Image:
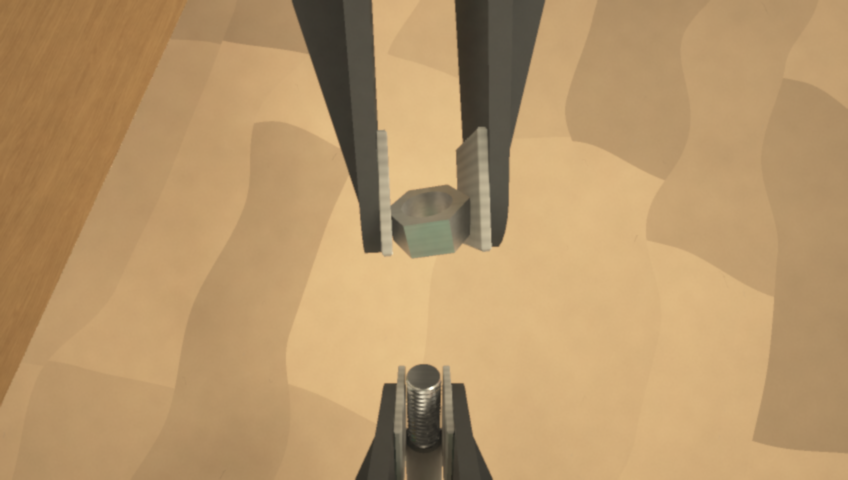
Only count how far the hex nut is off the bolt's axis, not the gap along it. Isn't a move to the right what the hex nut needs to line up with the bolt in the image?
No
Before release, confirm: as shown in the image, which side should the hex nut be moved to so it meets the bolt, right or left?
Left
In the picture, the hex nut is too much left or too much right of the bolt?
Too much right
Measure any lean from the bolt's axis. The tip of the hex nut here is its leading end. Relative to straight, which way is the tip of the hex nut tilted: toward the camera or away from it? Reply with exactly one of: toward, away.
away
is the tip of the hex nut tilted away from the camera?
yes
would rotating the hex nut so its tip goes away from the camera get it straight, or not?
no
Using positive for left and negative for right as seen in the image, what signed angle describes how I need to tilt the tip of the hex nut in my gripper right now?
10°
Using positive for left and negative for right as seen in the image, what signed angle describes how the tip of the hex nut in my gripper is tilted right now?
-10°
